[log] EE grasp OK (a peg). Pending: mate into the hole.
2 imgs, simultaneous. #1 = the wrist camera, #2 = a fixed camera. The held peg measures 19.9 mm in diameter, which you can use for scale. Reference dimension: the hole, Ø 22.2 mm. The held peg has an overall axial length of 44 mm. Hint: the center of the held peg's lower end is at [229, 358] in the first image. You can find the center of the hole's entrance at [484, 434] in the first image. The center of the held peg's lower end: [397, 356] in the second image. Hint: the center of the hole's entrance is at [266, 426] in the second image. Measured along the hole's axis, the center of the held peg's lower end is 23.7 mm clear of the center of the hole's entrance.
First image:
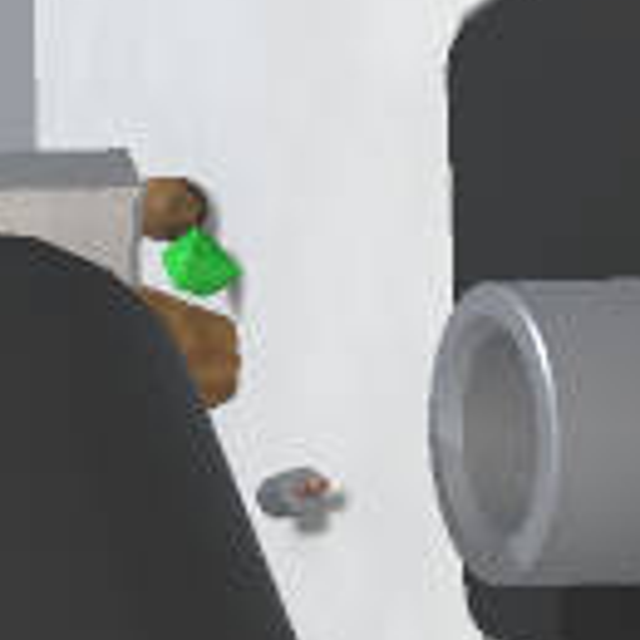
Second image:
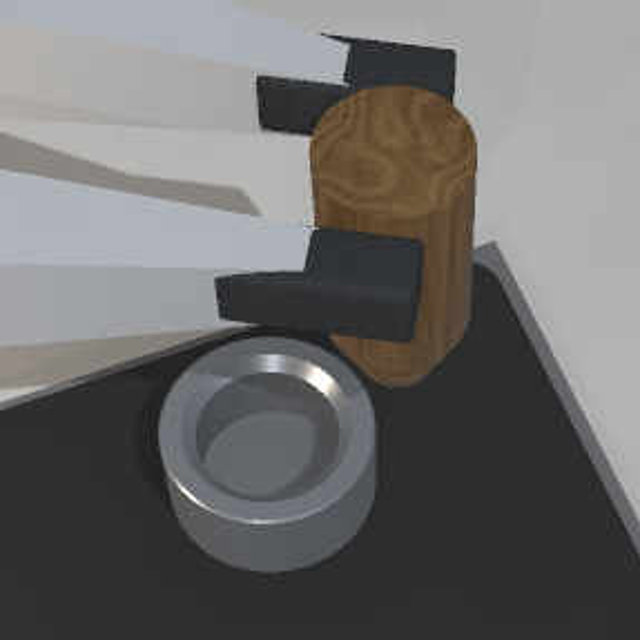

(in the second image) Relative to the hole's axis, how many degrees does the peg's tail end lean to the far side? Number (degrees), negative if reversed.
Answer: 0
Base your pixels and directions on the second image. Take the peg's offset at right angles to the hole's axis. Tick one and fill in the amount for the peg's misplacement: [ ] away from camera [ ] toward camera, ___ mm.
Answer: Toward camera, 3.9 mm
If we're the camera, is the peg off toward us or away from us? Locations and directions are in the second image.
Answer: toward us
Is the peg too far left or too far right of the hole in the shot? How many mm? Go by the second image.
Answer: Right, 19.6 mm
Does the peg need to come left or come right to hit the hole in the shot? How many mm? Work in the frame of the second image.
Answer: Left, 19.6 mm
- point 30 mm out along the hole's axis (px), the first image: [211, 442]
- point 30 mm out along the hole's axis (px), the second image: [253, 314]
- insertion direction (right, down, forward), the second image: [0.00, 0.43, 0.90]
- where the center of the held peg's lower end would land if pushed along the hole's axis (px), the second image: [396, 442]
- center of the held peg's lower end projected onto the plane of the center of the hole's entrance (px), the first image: [422, 353]
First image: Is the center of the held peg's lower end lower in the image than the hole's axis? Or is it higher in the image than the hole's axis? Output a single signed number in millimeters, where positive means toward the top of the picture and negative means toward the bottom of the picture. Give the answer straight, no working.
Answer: 9.5
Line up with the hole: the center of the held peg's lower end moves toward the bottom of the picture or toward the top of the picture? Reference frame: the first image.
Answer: down
